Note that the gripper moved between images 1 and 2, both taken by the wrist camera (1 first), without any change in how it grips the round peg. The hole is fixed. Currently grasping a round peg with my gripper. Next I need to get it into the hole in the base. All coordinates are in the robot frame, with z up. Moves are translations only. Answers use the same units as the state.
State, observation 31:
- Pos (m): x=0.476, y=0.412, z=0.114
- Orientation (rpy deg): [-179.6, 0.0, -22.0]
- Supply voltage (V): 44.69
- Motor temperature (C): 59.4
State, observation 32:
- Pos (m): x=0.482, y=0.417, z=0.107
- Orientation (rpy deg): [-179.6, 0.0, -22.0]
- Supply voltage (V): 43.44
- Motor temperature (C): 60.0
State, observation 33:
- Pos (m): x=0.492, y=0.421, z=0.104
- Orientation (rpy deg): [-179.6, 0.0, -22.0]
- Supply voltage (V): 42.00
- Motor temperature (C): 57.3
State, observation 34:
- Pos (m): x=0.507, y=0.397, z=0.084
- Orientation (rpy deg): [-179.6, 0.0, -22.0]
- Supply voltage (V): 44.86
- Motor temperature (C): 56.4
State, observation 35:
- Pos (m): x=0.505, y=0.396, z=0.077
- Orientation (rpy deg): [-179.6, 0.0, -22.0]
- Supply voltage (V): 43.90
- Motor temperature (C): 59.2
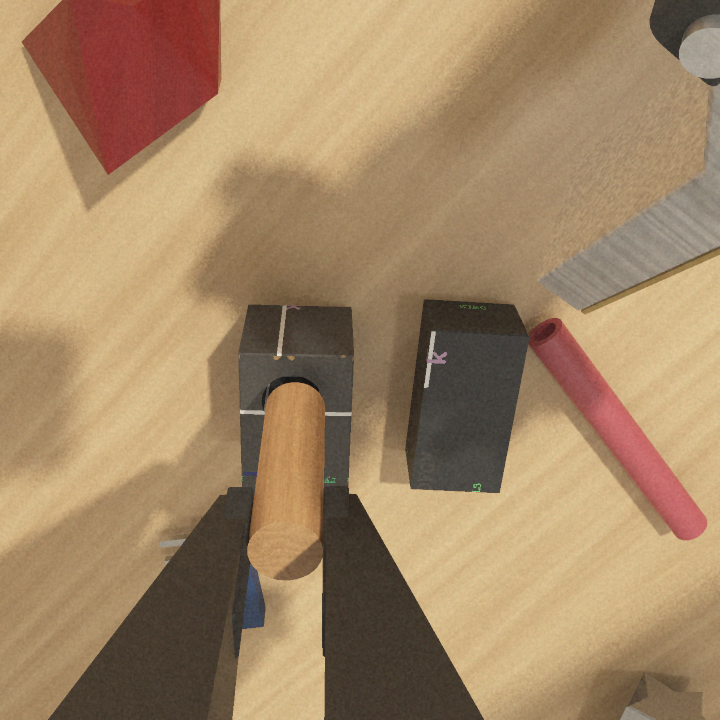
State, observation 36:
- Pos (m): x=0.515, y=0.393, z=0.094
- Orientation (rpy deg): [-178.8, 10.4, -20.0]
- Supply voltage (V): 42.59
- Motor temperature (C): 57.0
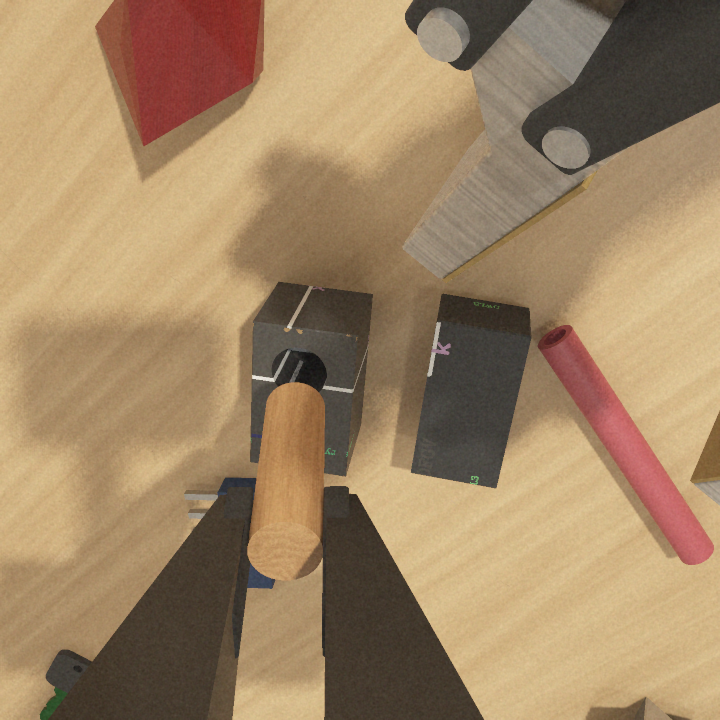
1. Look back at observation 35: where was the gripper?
x=0.505, y=0.396, z=0.077
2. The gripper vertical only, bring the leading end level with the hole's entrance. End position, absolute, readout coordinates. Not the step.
x=0.515, y=0.393, z=0.066
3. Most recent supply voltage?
42.59 V
